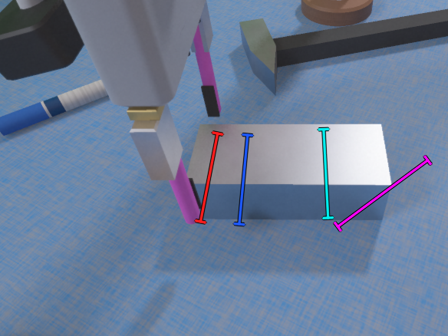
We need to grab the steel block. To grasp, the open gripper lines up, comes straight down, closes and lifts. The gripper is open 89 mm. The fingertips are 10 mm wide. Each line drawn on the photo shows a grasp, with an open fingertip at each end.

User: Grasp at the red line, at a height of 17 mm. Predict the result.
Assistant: It swings in the fingers, since they grip too far from its center of mass.
